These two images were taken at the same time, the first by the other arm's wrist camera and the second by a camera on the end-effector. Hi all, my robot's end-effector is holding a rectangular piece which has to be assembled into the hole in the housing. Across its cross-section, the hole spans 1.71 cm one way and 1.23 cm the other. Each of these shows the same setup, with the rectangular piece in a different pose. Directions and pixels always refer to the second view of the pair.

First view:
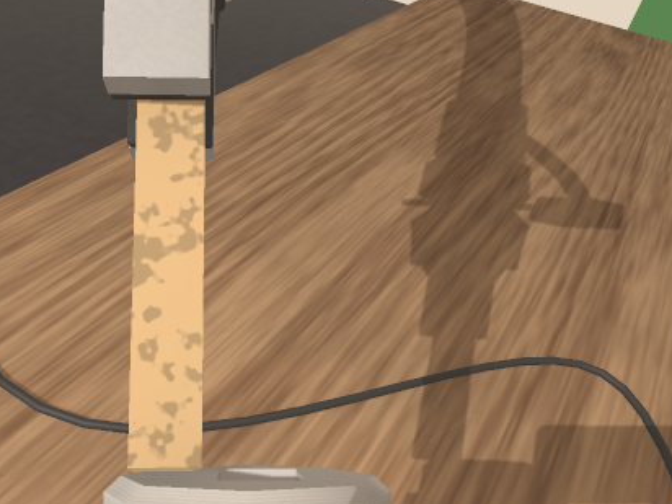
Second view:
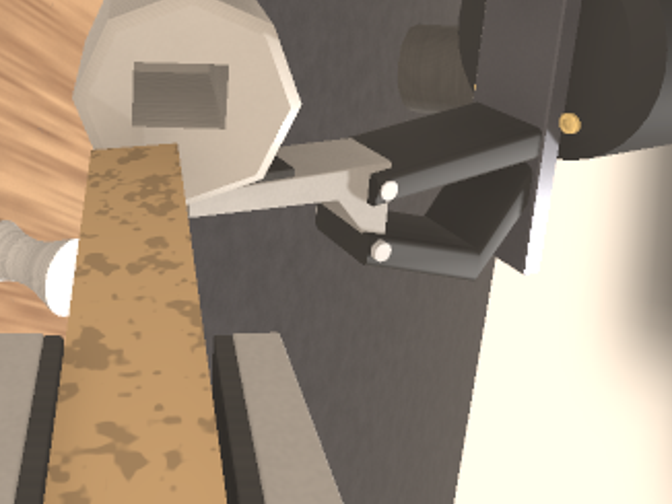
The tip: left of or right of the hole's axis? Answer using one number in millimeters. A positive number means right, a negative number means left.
-8.9
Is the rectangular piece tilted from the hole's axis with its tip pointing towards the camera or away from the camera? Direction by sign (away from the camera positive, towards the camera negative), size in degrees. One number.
0.0
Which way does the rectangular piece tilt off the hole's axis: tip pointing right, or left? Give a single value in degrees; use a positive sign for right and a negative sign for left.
0.0
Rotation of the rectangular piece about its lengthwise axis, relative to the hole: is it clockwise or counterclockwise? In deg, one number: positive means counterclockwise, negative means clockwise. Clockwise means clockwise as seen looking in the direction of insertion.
6.6
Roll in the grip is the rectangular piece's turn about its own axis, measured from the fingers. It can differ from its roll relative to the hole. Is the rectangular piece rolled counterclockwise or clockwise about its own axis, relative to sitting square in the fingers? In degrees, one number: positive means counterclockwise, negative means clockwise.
4.8
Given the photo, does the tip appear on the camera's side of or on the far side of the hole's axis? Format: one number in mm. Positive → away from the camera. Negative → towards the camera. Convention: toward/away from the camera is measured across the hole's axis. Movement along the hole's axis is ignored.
14.1
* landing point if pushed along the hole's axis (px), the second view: [136, 172]
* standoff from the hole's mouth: 0.4 mm

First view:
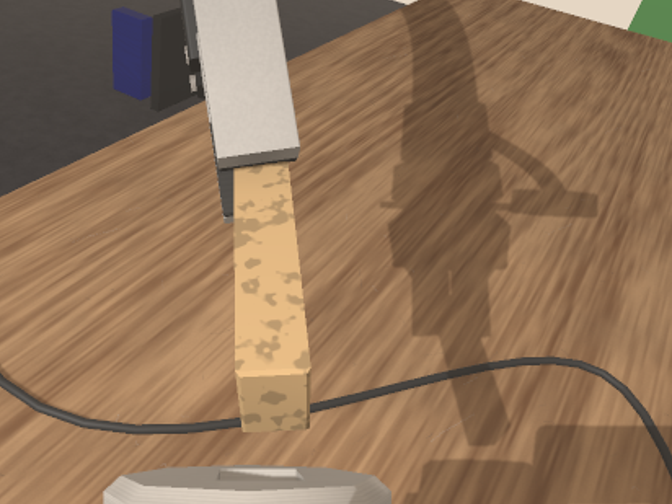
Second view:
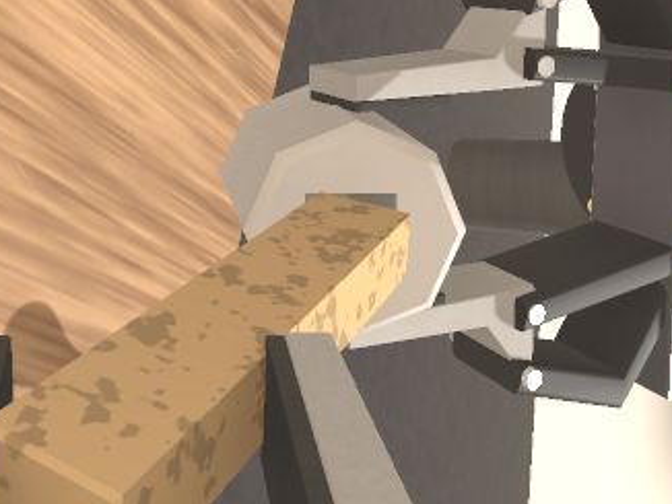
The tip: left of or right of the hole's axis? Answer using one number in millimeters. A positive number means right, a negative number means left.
-0.6
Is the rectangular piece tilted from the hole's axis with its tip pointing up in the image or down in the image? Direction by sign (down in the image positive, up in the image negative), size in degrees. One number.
-0.9
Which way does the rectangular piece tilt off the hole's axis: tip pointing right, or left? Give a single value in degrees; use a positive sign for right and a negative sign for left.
34.9
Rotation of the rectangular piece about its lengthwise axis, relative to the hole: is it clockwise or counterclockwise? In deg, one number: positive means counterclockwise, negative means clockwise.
-3.3
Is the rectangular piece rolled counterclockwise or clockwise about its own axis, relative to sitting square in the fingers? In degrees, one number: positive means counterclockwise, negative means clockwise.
-3.0
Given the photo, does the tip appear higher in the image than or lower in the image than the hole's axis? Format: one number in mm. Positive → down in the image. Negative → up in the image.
-2.4
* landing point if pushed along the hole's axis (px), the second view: [347, 212]
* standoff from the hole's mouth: 10.3 mm

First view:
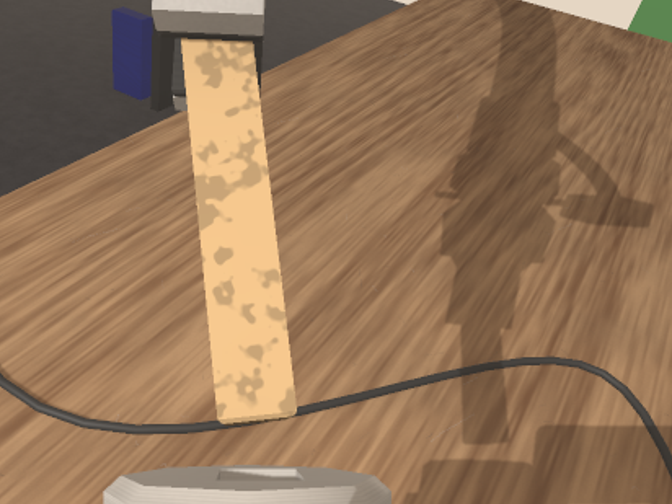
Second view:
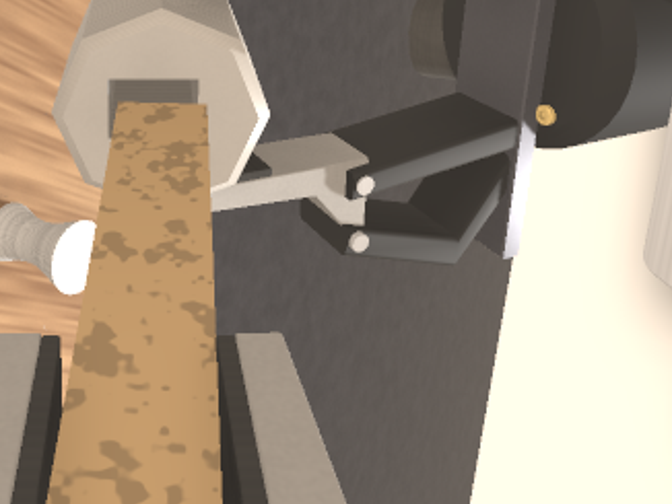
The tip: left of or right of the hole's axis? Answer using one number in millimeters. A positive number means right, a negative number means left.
1.7
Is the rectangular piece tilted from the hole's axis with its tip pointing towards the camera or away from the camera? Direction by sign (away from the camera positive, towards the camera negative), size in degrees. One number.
-6.0
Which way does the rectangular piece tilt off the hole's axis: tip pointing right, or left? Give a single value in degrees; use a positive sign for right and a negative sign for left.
2.6
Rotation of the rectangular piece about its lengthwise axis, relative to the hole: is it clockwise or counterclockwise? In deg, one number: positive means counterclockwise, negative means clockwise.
0.0
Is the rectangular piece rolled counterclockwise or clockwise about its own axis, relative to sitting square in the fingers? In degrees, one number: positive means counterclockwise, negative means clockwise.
0.3
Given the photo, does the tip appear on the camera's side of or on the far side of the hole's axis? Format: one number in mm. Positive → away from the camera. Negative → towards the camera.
0.4
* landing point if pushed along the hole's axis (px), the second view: [161, 111]
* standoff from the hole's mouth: 7.8 mm

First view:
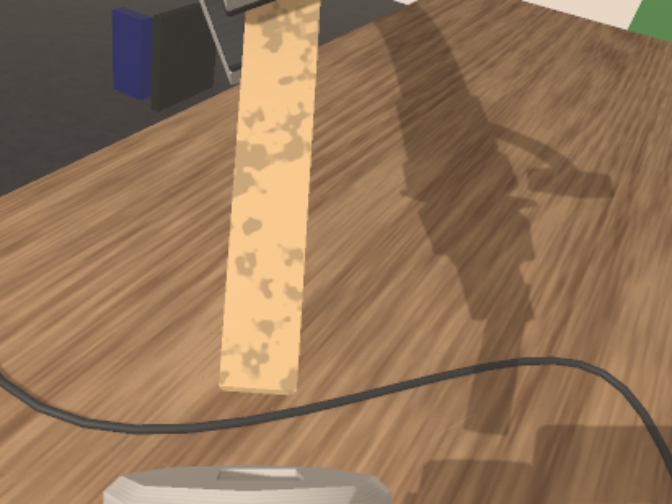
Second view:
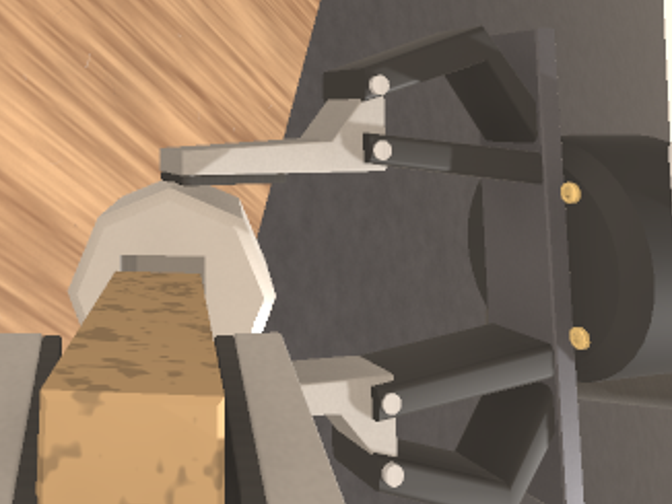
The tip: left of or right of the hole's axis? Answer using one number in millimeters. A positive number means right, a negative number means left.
0.0
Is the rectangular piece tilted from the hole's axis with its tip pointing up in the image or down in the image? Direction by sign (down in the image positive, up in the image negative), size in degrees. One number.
3.9
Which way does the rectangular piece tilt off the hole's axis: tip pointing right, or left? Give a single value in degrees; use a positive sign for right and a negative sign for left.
-2.8
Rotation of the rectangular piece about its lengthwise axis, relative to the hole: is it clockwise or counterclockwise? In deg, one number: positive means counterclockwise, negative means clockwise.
-1.0
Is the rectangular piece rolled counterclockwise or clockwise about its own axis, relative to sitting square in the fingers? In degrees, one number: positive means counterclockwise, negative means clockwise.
-1.4
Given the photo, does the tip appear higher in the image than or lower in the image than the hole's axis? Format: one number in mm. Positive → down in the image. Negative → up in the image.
0.3
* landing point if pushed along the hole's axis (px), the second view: [162, 288]
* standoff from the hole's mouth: 12.3 mm

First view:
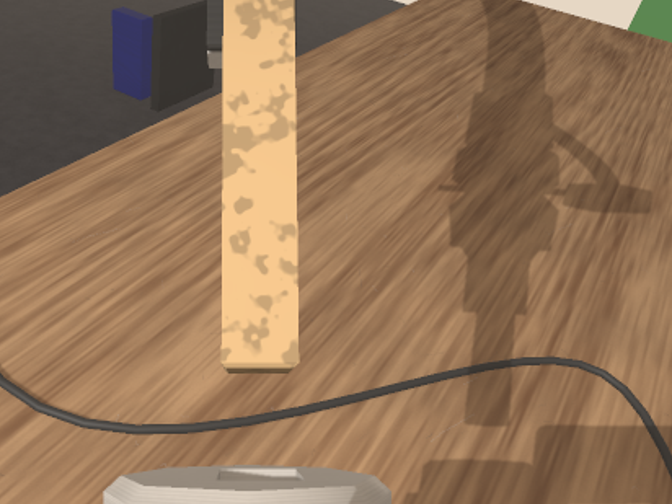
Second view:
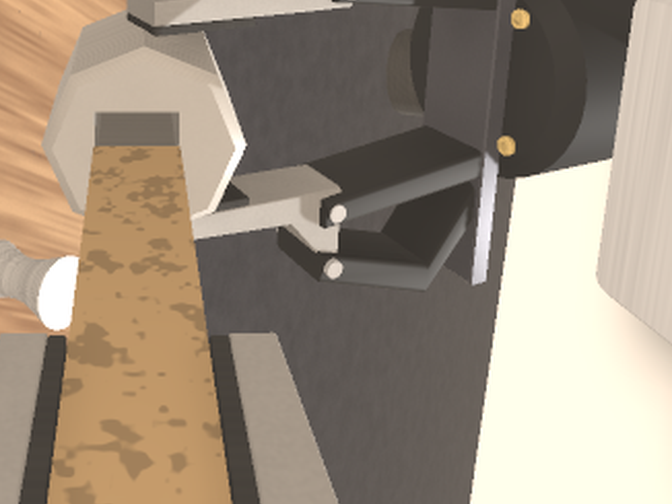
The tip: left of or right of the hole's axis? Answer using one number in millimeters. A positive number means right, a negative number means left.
0.0
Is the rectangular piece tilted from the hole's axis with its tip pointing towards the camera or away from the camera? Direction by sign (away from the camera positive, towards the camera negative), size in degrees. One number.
0.0
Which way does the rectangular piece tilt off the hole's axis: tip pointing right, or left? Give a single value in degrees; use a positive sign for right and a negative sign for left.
0.0
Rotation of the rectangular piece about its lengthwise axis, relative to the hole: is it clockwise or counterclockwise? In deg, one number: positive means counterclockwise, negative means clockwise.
0.0
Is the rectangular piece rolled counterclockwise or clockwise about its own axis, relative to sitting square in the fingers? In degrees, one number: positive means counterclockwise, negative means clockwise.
0.0
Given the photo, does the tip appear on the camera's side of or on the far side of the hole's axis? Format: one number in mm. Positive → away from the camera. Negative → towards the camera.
0.0
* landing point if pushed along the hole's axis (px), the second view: [136, 141]
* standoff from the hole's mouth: 15.5 mm

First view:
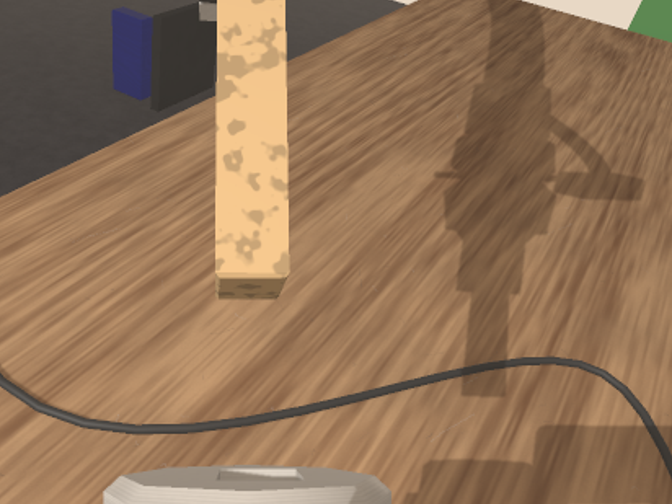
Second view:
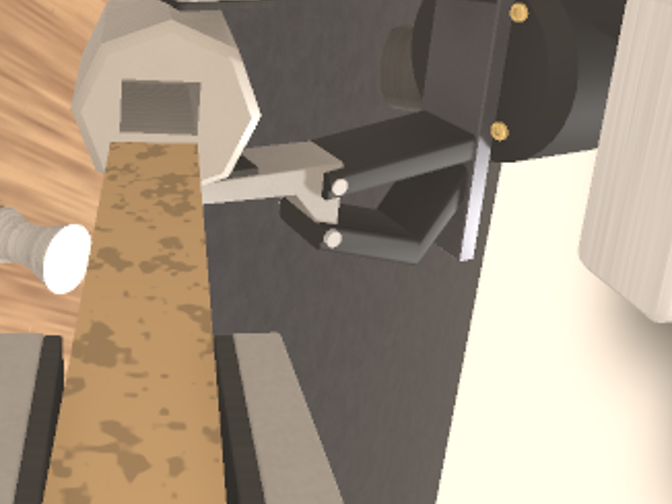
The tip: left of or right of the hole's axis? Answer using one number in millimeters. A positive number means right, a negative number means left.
-2.1
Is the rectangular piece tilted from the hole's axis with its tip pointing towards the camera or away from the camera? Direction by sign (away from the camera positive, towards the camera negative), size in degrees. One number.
0.2
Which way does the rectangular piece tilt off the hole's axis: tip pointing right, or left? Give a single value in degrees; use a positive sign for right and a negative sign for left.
2.5
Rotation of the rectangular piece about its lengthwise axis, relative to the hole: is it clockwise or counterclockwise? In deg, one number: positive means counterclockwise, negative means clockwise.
2.6
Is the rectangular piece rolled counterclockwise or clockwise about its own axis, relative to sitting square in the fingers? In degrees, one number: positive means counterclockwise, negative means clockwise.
0.0
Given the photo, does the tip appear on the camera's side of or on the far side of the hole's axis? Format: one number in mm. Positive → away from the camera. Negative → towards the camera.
1.2
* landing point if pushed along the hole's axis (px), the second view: [150, 113]
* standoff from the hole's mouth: 28.6 mm
